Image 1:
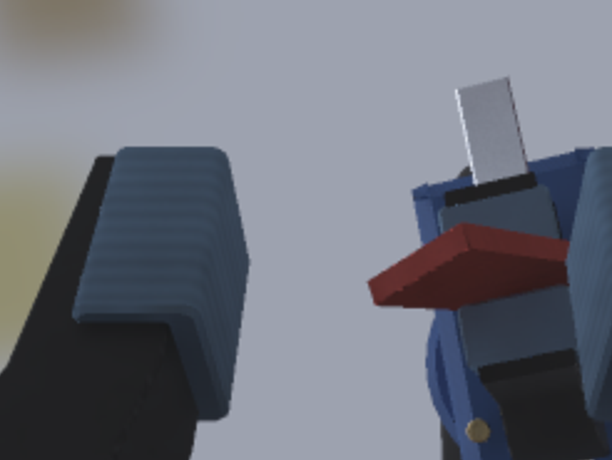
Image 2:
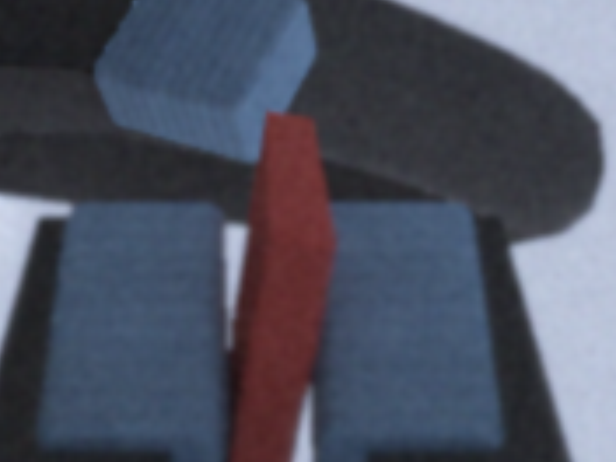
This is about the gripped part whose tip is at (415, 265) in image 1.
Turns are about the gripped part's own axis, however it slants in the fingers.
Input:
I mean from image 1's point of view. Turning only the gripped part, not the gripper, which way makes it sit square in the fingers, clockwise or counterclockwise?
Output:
Clockwise
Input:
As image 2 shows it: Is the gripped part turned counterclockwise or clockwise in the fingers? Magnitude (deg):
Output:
10° clockwise
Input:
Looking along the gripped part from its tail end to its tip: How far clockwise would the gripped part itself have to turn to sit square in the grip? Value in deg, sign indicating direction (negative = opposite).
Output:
-10
